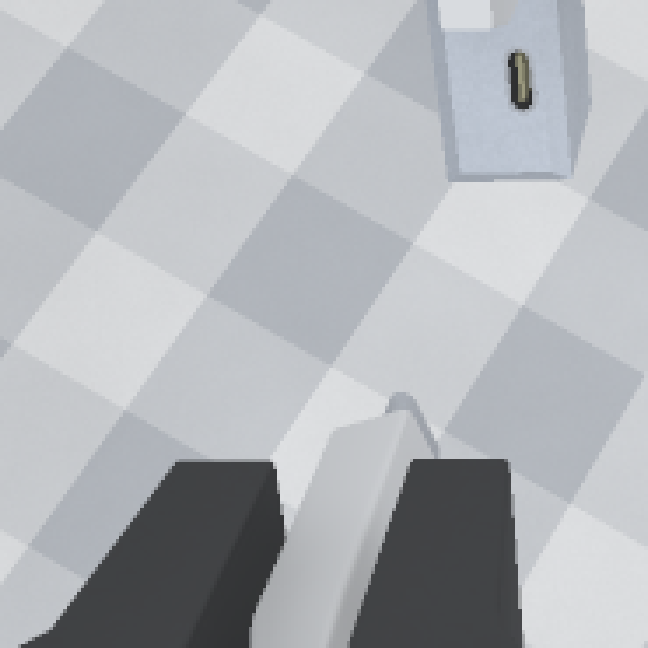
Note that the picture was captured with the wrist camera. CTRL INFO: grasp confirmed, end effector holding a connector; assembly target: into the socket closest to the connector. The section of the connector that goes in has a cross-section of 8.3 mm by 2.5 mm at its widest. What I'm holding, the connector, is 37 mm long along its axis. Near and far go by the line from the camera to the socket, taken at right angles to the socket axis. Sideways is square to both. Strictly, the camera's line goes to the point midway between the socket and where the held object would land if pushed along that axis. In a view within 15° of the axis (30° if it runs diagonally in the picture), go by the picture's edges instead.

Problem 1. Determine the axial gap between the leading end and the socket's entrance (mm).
70.0

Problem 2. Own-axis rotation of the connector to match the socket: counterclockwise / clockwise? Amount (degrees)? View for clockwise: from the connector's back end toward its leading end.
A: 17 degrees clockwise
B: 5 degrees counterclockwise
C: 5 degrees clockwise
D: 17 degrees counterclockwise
A

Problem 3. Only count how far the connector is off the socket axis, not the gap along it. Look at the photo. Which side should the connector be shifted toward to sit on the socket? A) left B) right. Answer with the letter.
A

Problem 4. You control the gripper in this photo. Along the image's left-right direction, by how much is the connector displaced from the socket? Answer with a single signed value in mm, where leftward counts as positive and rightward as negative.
-2.1 mm

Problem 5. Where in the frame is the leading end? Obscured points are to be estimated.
(415, 425)

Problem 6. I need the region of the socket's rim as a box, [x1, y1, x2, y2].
[508, 51, 532, 109]

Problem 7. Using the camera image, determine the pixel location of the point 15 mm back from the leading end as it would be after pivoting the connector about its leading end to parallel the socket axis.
(379, 528)

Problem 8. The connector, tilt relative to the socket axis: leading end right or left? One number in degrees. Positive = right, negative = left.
0

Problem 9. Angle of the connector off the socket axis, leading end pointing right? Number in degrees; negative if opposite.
0

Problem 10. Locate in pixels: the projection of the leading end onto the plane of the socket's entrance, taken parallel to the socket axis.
(521, 124)

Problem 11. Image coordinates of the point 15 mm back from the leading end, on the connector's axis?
(379, 528)

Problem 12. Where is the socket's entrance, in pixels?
(520, 80)

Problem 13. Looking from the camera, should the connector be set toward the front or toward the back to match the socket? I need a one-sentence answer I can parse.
It should be set toward the front.

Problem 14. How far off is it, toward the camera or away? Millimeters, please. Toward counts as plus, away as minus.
-6.1 mm

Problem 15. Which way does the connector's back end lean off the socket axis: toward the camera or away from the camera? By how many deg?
0 degrees
